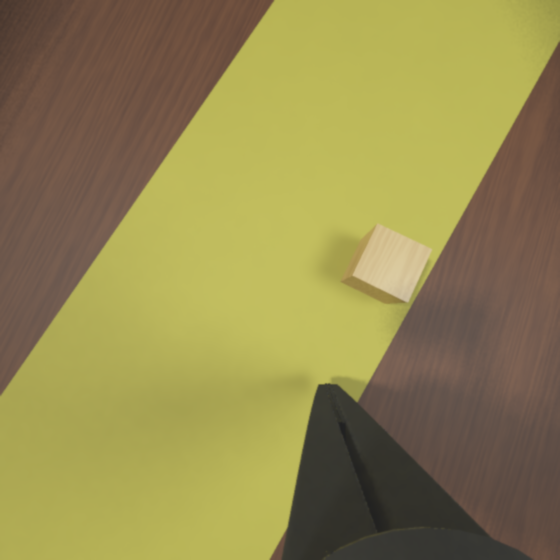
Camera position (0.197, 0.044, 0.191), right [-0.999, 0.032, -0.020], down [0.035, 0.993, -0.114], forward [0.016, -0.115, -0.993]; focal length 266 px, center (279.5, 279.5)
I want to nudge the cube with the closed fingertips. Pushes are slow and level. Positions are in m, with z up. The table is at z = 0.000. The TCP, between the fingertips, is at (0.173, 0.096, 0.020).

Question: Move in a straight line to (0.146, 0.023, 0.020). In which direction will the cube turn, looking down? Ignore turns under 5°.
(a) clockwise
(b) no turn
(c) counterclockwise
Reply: a

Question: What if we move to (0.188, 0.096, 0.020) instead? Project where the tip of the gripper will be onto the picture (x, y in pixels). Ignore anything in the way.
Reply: (302, 394)

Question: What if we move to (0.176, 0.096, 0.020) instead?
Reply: (322, 393)

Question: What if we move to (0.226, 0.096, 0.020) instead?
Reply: (241, 395)

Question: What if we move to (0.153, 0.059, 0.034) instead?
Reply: (362, 334)

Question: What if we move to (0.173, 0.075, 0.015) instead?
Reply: (324, 357)
